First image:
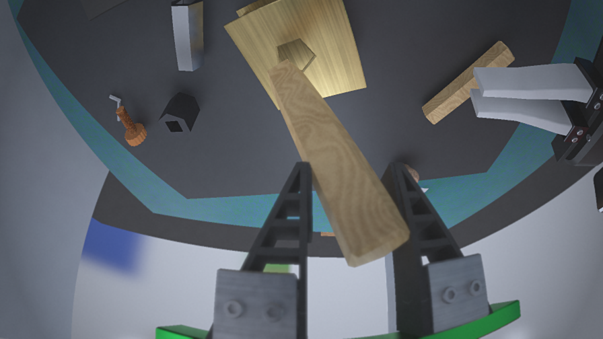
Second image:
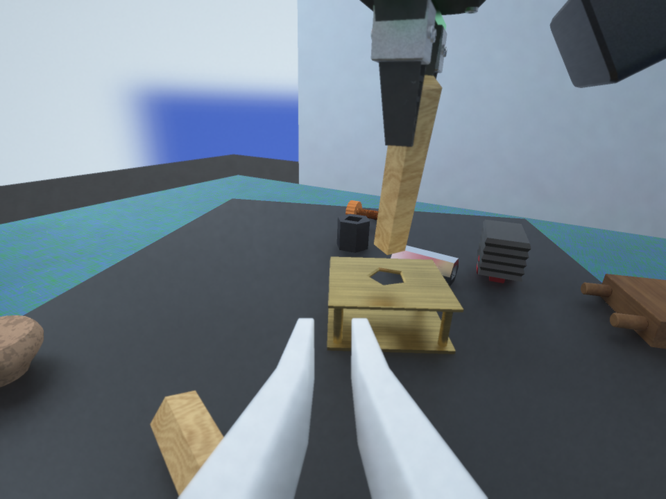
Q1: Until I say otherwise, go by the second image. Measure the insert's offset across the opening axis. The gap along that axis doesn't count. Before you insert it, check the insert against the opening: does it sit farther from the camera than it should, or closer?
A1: Farther
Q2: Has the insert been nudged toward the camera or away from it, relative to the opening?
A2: Away from it
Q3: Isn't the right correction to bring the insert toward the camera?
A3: Yes
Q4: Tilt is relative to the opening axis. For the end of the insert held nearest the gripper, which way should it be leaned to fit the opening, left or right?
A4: left
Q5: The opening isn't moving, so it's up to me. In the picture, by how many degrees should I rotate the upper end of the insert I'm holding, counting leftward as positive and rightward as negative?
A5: 4°
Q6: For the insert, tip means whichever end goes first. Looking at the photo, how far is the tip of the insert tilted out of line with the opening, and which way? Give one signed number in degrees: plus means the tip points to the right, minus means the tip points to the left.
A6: -4°
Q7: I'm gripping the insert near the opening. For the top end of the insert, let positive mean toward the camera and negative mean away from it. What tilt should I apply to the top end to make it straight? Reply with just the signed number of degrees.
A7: -21
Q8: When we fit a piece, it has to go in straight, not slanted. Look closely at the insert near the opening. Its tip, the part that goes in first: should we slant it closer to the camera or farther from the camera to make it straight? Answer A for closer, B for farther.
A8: A
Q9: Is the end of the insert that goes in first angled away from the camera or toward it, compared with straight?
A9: away
